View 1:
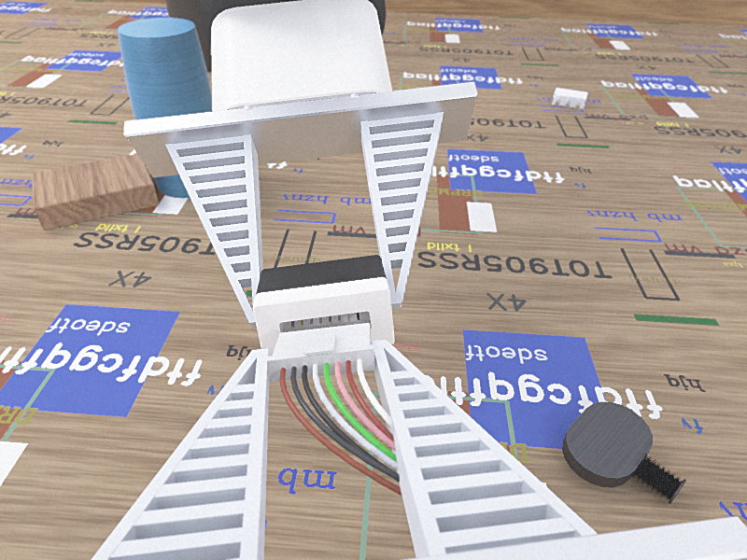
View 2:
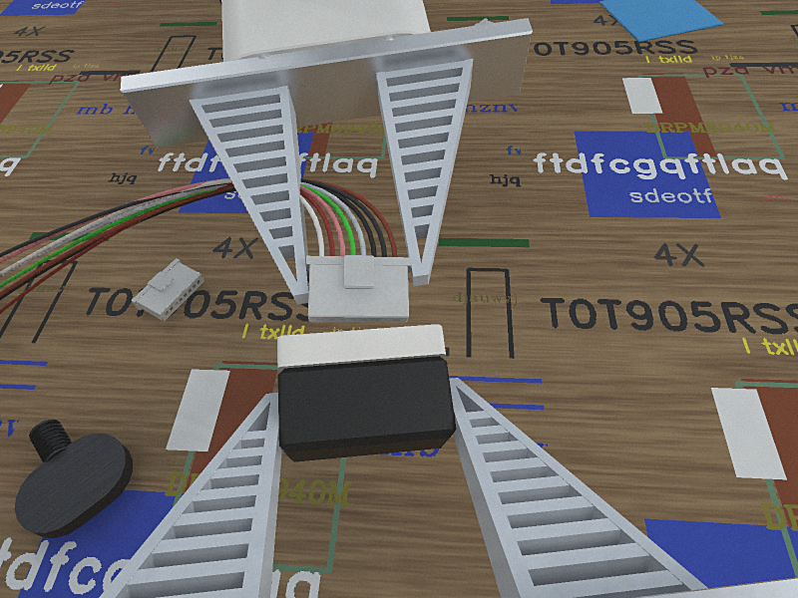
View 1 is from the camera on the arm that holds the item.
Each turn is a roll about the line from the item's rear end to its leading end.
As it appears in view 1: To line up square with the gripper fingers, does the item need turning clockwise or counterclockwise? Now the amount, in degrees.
6° clockwise
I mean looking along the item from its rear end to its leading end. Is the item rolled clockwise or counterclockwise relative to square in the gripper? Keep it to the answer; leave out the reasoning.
Counterclockwise
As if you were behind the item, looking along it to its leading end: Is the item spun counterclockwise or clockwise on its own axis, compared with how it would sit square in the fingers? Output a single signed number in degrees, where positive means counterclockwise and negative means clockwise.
6
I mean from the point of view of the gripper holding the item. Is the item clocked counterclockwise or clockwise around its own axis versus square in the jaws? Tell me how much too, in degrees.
6° counterclockwise
